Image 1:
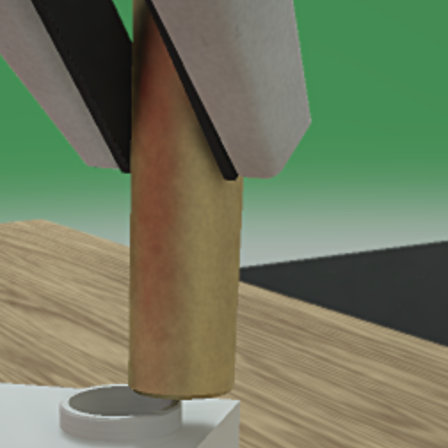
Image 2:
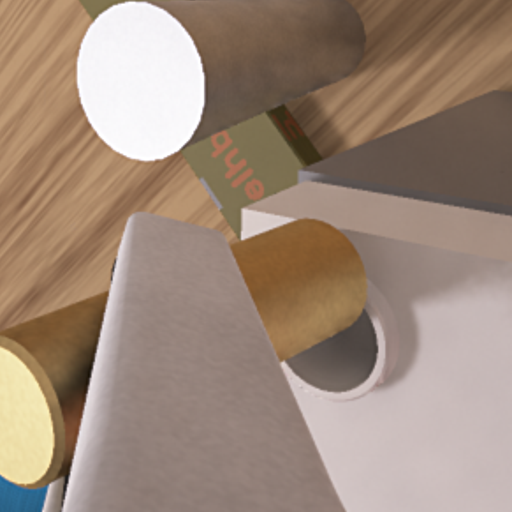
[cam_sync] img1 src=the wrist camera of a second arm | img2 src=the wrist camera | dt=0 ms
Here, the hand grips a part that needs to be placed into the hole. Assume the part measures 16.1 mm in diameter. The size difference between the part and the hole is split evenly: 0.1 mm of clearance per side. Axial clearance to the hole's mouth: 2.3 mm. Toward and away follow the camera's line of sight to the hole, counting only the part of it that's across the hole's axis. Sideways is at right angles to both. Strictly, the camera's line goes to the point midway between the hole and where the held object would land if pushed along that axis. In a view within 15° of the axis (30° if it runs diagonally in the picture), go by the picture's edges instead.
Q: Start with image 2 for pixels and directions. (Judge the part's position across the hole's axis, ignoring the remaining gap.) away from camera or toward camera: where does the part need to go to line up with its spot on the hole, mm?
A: away from camera, 6.5 mm
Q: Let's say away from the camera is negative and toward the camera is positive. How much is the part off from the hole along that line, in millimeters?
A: +6.5 mm
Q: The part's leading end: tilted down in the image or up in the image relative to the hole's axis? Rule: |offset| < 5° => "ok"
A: ok
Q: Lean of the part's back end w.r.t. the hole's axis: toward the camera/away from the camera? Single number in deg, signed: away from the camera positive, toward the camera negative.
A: 4
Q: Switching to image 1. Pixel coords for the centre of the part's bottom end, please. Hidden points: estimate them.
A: (180, 390)
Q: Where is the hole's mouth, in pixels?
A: (120, 400)
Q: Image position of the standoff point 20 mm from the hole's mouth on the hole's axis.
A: (117, 269)
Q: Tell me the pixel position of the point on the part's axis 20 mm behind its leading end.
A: (184, 254)
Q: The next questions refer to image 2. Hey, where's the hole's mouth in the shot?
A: (323, 336)
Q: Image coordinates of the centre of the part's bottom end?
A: (318, 274)
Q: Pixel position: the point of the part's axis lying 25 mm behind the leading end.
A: (203, 326)
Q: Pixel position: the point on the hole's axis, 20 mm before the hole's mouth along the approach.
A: (249, 386)
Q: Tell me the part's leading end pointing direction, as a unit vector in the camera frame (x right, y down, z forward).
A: [0.71, -0.16, 0.68]
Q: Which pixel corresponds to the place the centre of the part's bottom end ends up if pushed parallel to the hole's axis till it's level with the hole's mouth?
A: (326, 269)
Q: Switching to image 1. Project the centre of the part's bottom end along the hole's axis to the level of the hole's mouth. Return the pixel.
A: (180, 405)
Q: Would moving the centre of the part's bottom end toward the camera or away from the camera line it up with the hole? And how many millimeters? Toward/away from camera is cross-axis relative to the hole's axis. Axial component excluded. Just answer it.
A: 3.3 mm away
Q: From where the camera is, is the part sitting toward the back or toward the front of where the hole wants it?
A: front
